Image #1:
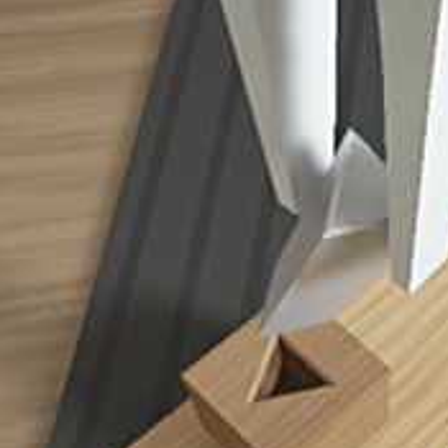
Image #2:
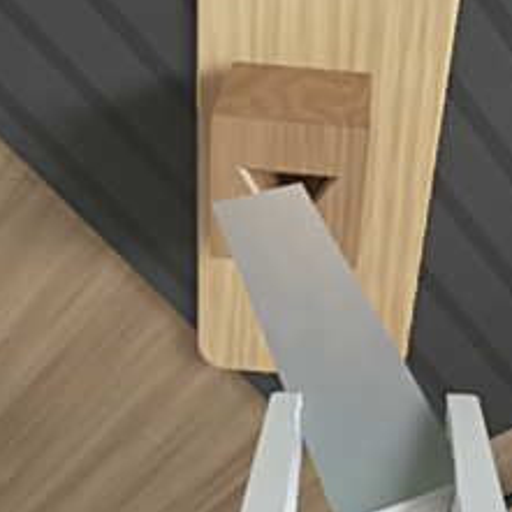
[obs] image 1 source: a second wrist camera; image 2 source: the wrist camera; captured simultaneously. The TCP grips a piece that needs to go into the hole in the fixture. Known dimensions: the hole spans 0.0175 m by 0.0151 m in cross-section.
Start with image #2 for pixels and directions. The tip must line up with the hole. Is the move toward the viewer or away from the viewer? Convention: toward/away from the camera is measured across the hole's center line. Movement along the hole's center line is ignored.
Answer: Away
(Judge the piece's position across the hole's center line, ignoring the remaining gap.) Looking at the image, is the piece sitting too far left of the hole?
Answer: Yes
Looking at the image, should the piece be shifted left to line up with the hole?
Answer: No
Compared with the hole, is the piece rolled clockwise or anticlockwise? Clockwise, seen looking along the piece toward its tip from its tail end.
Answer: Anticlockwise
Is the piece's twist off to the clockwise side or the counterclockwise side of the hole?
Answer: counterclockwise
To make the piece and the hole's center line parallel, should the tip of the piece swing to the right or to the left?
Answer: Right
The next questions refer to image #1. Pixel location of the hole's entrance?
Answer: (285, 371)
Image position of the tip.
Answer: (287, 308)
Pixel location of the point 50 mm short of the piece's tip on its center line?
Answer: (343, 230)
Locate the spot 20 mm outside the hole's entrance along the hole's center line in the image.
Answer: (277, 324)
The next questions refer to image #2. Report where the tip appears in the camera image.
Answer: (257, 212)
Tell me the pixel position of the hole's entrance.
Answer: (287, 196)
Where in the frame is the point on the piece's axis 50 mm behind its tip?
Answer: (356, 423)
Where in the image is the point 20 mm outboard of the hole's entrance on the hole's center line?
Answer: (275, 256)
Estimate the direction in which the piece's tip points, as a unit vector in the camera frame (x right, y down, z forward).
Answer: [-0.38, -0.45, 0.81]
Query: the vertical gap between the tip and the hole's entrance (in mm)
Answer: 15.0 mm
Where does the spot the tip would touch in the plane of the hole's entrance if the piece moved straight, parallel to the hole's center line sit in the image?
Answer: (267, 170)
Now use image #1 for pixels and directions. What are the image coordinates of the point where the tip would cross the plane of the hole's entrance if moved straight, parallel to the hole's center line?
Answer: (293, 344)
